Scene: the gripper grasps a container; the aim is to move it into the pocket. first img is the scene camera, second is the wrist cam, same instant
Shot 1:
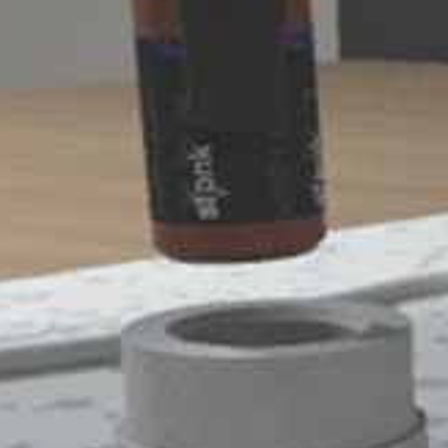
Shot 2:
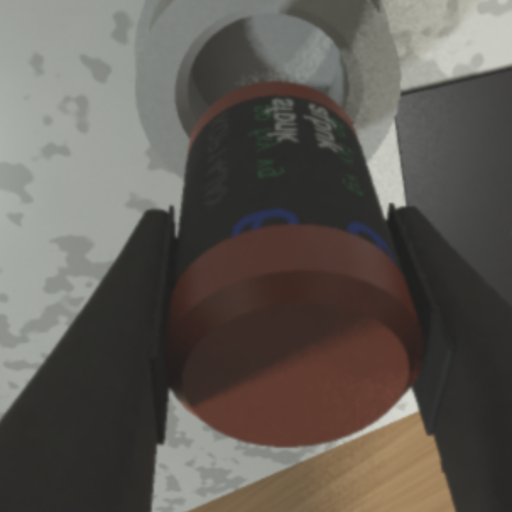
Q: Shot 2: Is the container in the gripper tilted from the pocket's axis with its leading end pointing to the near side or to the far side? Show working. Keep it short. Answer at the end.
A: If it were straight, the container would be seen about 31° from end-on
It's seen about 32° from end-on
Its tail end leans 32 - 31 = 1° to the far side, so its leading end points to the near side
Answer: near side

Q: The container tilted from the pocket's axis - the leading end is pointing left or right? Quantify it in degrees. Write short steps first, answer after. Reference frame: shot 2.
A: Leading end at [273, 152]
30 mm back along its center line: [286, 291]
If it were straight, that would be at [291, 285]
The difference has a component of 5.4 px left
At about 8.72 px/mm, that's 5.4 / 8.72 = 0.6 mm
Its tail end leans asin(0.6 / 30) = 1° that way, so its leading end points right
Answer: 1 degree right

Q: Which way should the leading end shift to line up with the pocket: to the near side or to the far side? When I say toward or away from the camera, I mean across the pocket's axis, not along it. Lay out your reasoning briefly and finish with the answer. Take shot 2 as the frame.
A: Shot 2: leading end at [273, 152], pocket at [269, 97]
Shot 1: leading end at [241, 253], pocket at [269, 325]
Let g be the gap along the axis, d the offset away from shot 2's camera, and s the offset to the right in shot 2
s ≈ -0.7 mm
In shot 2 it looks 8.4 mm out along the axis: 0.43 g + 0.9 d + 0.01 s = 8.4
In shot 1 it looks 11.4 mm out along the axis: 0.98 g - 0.05 d - 0.2 s = 11.4
Solving: g = 11.7 mm, d = 3.8 mm
Answer: near side
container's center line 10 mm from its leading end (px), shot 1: [236, 189]
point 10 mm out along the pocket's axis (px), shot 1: [267, 263]
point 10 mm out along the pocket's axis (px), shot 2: [273, 125]
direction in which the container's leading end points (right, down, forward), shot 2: [-0.04, -0.56, 0.83]
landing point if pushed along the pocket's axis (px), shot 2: [268, 117]
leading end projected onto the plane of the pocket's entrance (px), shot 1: [245, 326]

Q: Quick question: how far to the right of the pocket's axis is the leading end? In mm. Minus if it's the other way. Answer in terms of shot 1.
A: -3.8

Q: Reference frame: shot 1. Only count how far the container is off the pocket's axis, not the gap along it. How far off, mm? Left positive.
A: 3.8 mm
